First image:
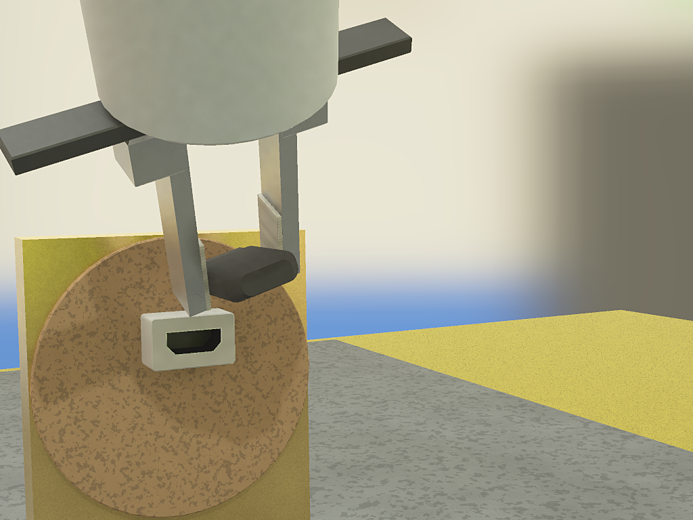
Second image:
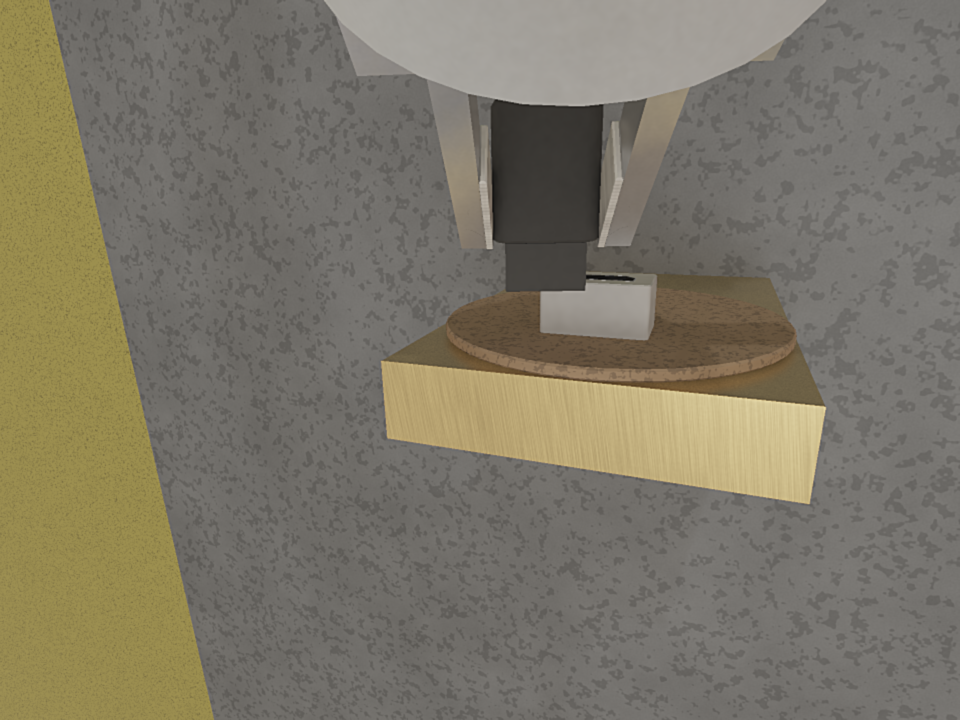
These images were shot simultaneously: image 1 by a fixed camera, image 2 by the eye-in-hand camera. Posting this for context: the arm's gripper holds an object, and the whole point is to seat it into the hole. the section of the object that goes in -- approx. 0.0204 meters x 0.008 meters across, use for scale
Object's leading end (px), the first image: [218, 266]
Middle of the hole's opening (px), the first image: [194, 341]
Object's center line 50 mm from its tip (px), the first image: [267, 277]
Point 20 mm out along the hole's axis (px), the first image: [211, 349]
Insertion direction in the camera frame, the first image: [-0.44, -0.06, 0.90]
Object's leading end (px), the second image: [544, 288]
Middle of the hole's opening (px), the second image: [599, 277]
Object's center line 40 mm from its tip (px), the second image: [546, 125]
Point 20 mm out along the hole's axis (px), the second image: [602, 208]
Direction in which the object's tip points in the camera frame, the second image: [0.02, 0.95, 0.31]
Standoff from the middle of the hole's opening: 1.4 mm
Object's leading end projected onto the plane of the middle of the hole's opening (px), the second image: [544, 293]
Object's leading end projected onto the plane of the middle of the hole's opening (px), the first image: [216, 266]
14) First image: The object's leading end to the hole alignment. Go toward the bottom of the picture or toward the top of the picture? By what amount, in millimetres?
Down, 29.0 mm
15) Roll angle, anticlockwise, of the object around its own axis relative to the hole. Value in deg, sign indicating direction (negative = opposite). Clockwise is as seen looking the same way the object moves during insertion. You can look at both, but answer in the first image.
17.6
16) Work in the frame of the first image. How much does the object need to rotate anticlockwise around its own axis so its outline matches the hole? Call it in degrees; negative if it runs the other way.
-17.6
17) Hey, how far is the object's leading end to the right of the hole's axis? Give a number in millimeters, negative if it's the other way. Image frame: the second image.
-15.1
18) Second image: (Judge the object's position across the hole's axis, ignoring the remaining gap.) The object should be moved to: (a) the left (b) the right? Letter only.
b
